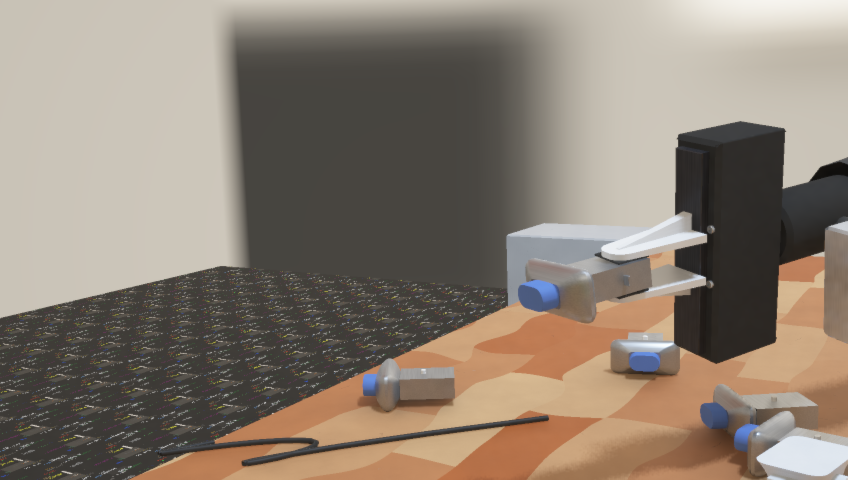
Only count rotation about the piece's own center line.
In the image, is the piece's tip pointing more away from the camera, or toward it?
toward
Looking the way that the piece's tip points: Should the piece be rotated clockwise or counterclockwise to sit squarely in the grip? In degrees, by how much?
counterclockwise, 7°
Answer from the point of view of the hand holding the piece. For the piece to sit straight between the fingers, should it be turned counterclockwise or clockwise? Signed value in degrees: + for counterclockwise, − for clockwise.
7
